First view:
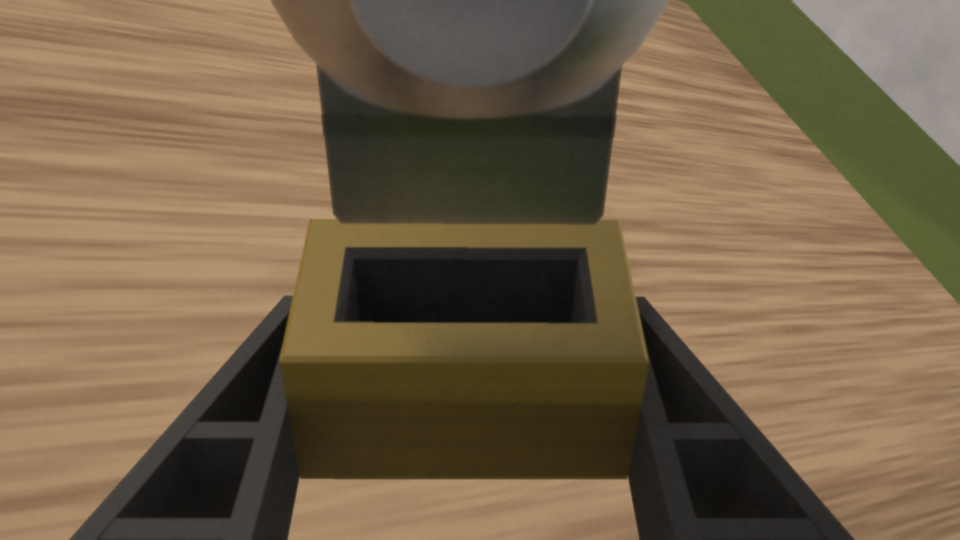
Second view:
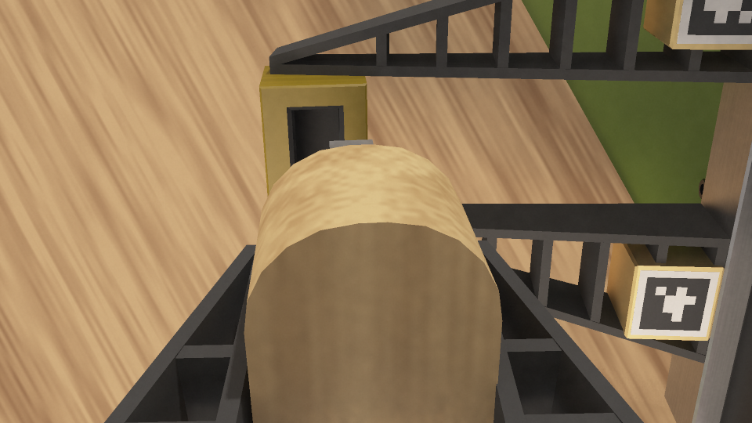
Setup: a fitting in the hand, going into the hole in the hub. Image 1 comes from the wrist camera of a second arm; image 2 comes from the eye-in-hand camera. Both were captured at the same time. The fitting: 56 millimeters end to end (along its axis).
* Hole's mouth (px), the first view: [465, 283]
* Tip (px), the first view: [468, 196]
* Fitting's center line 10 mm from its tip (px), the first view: [469, 78]
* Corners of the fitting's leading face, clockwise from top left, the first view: [349, 170], [586, 171], [595, 224], [341, 223]
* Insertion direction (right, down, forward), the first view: [-0.01, 0.76, 0.65]
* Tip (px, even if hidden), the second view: [352, 192]
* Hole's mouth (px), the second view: [317, 165]
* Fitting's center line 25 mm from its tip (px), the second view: [359, 264]
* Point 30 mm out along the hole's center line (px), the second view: [317, 238]
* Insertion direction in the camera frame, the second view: [-0.07, -0.41, 0.91]
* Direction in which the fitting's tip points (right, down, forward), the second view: [-0.07, -0.41, 0.91]
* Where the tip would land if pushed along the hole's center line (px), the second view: [348, 163]
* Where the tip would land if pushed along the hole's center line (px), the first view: [467, 328]

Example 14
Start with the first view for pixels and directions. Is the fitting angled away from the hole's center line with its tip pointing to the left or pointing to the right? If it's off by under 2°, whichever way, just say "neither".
neither

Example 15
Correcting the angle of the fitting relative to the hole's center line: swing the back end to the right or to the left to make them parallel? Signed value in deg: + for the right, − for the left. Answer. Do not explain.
0

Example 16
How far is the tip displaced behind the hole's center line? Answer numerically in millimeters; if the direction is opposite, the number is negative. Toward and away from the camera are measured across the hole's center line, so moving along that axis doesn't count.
-6

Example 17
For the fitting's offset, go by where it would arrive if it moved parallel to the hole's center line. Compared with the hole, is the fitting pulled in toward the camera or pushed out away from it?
Pulled in

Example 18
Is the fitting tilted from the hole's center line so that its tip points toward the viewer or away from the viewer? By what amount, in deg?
0°

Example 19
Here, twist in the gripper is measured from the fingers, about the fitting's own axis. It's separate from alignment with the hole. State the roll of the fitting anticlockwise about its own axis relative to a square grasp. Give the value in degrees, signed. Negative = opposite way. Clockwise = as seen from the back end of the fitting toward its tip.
0

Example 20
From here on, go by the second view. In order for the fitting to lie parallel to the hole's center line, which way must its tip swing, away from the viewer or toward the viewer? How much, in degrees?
0°

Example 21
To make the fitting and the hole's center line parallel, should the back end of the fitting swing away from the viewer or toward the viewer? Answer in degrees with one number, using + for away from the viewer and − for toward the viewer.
0
